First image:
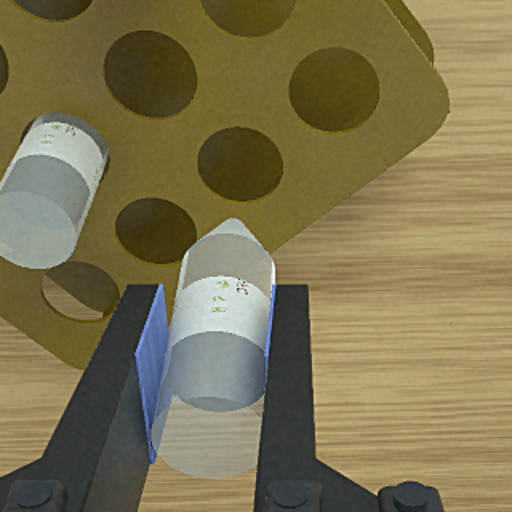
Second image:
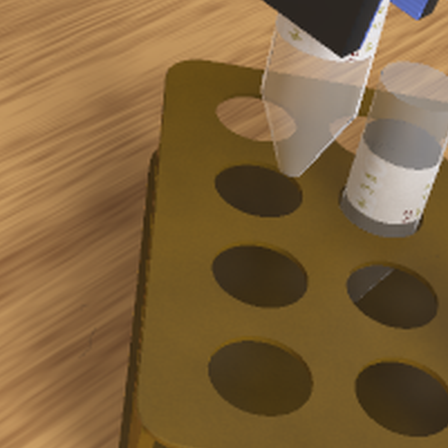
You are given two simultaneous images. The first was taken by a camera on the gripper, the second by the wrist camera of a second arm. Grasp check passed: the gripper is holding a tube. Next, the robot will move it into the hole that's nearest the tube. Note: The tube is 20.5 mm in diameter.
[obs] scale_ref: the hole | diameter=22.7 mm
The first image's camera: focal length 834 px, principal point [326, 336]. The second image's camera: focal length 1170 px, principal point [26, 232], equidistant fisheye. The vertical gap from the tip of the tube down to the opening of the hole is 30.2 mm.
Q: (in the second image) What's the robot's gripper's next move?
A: It's lined up and straight, so push it straight in.
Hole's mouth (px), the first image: [240, 166]
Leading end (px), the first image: [233, 227]
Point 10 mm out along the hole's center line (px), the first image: [238, 185]
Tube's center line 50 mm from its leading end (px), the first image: [218, 370]
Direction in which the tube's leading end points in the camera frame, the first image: [-0.03, -0.64, 0.77]
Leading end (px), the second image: [290, 169]
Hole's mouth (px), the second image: [260, 273]
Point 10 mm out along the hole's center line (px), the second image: [269, 240]
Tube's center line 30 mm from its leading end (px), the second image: [322, 50]
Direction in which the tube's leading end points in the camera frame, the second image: [-0.08, 0.76, 0.65]
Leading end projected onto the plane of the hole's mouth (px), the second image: [261, 273]
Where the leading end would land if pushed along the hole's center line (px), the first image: [240, 166]
